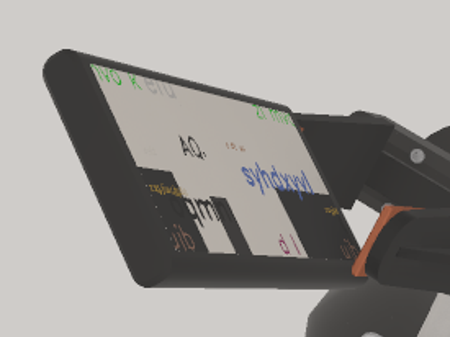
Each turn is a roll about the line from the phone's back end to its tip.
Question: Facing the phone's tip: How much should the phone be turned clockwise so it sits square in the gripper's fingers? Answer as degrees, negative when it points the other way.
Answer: -31

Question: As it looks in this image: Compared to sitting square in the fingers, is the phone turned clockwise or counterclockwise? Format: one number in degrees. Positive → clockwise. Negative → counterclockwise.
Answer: 31

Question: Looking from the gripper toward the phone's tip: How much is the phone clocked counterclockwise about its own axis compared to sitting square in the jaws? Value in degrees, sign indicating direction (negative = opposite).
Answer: 31

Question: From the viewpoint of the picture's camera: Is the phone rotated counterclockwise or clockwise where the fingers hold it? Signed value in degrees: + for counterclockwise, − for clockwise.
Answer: -31
